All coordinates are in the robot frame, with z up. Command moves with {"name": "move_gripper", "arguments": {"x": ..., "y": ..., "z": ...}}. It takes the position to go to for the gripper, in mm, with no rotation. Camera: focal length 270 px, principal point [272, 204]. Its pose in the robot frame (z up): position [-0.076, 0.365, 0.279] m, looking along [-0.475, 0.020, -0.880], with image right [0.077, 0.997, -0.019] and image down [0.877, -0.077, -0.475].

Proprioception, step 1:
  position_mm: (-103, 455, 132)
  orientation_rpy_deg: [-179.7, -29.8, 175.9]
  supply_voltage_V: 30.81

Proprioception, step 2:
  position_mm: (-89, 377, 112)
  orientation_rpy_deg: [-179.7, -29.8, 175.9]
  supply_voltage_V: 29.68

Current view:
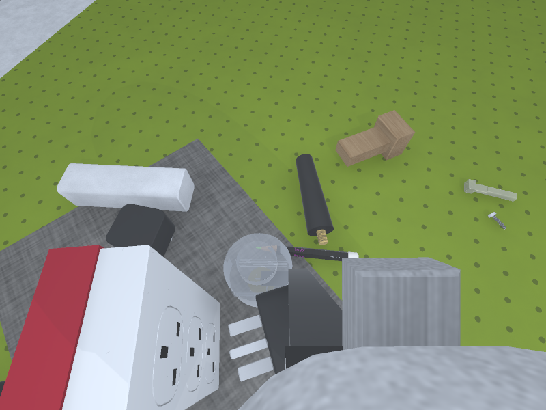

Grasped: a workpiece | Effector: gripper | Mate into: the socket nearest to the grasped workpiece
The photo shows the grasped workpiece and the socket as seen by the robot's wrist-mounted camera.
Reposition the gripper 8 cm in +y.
{"name": "move_gripper", "arguments": {"x": -89, "y": 457, "z": 112}}
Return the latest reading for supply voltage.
29.68 V
